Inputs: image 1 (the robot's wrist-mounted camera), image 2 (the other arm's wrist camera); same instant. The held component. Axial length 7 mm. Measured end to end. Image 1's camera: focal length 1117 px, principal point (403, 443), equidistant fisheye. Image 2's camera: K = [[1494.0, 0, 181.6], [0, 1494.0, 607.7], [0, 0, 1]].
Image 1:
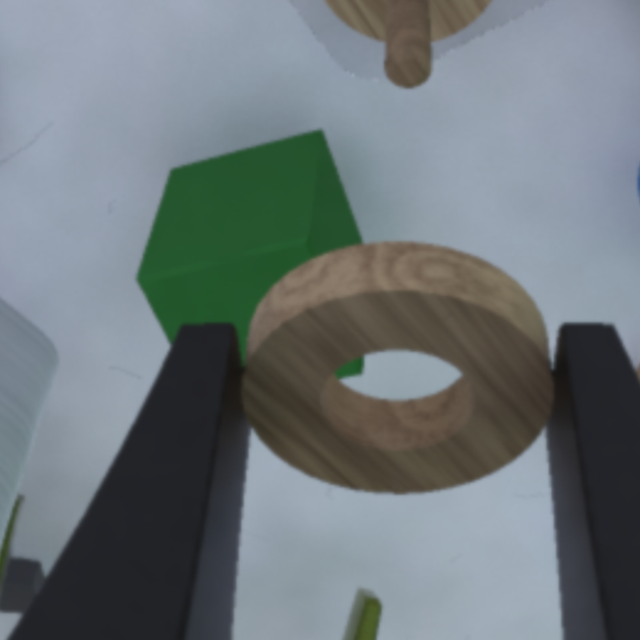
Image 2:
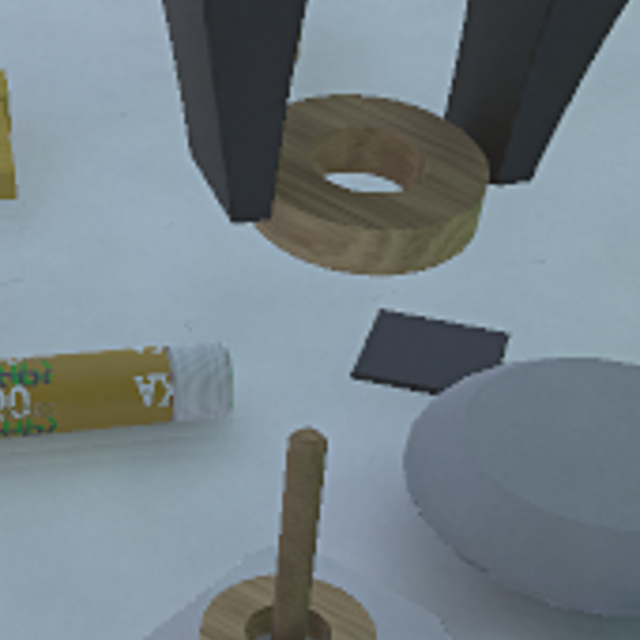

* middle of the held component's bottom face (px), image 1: (398, 352)
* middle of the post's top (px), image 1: (408, 71)
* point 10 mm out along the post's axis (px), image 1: (408, 106)
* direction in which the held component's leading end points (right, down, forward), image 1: [0.00, -0.78, 0.62]
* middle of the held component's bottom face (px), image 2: (359, 205)
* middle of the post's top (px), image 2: (308, 434)
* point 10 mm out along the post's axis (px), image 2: (313, 380)
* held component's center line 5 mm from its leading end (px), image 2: (365, 172)
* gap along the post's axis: 44.4 mm
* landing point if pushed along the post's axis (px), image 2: (328, 474)
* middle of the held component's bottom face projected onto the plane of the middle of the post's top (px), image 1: (400, 141)

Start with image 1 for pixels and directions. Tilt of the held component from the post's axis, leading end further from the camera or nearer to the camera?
nearer

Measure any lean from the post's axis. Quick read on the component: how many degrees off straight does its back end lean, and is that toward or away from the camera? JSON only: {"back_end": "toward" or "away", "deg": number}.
{"back_end": "away", "deg": 7}

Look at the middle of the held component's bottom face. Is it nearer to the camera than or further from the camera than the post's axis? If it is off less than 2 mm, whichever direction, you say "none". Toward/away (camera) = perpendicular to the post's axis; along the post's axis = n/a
further

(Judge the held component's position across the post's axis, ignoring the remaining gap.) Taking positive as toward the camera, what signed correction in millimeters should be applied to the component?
+10.6 mm

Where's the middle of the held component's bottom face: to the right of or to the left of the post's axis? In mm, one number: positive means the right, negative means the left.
-1.0

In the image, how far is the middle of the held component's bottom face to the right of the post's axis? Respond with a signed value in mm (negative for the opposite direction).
-1.0

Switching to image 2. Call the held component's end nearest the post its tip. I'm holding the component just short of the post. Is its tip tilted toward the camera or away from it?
Away from the camera.

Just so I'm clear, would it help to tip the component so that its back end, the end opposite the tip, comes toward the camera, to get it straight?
No

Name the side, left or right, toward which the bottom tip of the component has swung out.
left
